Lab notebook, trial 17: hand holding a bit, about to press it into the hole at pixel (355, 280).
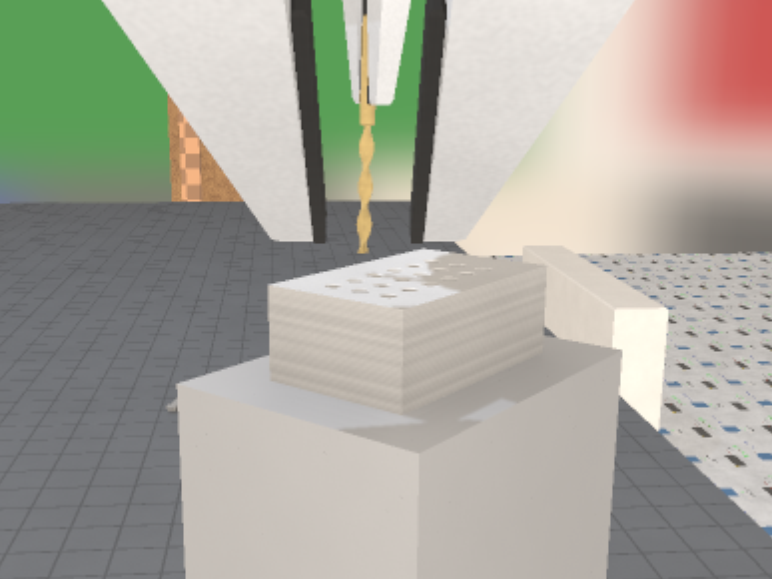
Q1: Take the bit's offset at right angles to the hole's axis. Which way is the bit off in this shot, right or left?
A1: It's off to the right.
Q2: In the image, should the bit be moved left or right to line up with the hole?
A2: Left
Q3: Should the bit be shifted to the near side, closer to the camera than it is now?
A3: Yes
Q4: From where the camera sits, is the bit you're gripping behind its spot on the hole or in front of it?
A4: Behind
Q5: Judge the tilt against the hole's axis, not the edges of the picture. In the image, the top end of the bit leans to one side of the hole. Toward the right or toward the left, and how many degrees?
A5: Toward the right, 2°
